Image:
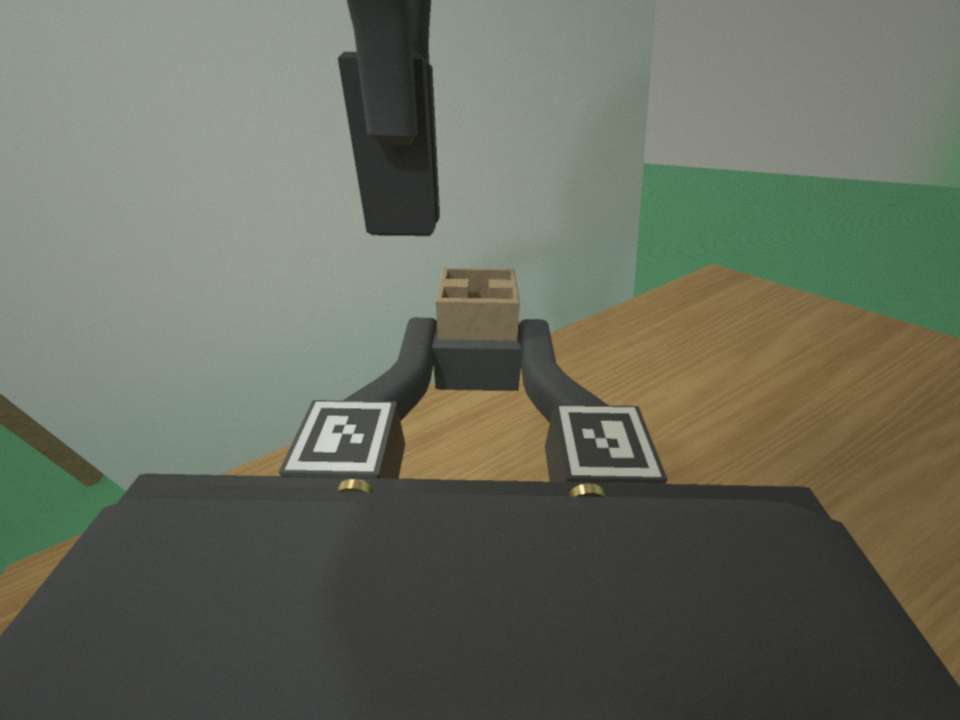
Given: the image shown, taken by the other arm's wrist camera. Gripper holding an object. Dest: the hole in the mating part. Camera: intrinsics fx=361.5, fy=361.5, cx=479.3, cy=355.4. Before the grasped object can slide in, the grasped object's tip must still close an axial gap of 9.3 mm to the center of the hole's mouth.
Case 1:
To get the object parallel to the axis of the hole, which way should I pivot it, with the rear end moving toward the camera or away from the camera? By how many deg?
Toward, 1 degree
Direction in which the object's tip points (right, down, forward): [-0.01, 0.82, 0.57]
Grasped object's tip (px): (406, 228)
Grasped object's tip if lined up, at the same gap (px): (478, 247)
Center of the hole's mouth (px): (478, 283)
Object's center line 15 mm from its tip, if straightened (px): (399, 168)

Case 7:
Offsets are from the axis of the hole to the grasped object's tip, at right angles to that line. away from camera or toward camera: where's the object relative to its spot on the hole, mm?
away from camera, 17.4 mm

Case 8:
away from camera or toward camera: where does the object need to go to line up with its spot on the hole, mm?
toward camera, 17.4 mm
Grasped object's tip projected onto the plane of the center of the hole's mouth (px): (409, 260)
